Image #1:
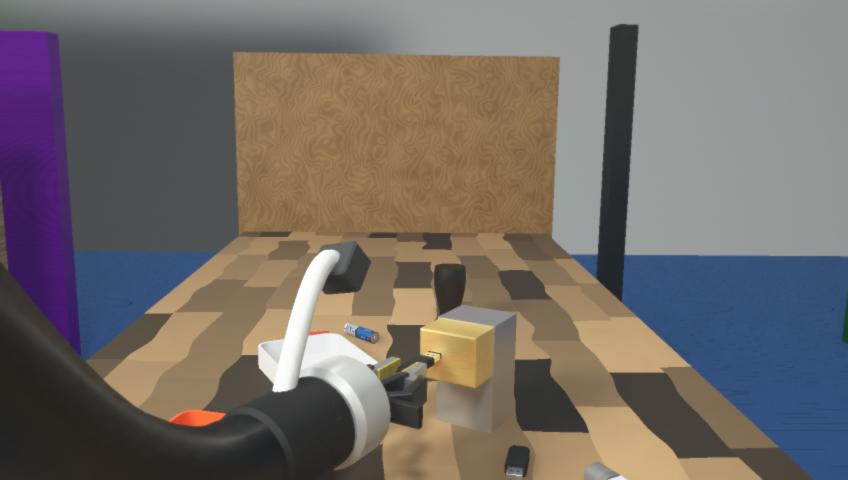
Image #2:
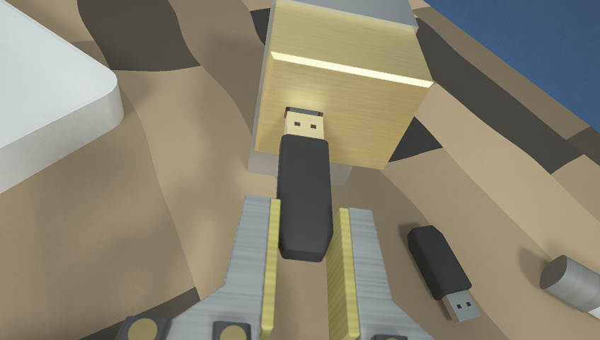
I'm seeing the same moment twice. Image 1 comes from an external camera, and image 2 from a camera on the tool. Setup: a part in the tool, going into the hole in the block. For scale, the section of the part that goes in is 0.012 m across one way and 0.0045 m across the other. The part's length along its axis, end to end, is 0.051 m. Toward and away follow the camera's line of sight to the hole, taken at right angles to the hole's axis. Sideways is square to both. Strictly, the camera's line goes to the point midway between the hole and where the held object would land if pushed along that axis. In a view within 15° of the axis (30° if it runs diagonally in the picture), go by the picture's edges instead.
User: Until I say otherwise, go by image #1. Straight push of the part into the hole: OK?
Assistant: Yes. It's lined up and straight, so guide it straight in.
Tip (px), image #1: (433, 355)
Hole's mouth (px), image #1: (434, 354)
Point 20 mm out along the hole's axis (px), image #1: (422, 361)
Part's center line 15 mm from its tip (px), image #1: (424, 360)
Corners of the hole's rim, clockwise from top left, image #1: (427, 350), (441, 353), (441, 359), (427, 356)
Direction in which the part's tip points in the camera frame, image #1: [0.49, -0.15, 0.86]
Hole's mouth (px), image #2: (303, 115)
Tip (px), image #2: (303, 118)
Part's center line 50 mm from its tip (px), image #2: (303, 254)
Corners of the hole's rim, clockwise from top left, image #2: (286, 106), (323, 112), (319, 124), (283, 118)
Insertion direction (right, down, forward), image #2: [0.01, -0.75, 0.66]
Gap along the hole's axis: 1.5 mm
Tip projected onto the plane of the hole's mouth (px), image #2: (304, 115)
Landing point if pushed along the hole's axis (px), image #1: (434, 355)
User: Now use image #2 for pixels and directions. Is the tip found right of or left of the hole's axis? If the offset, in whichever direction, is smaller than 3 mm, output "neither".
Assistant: neither
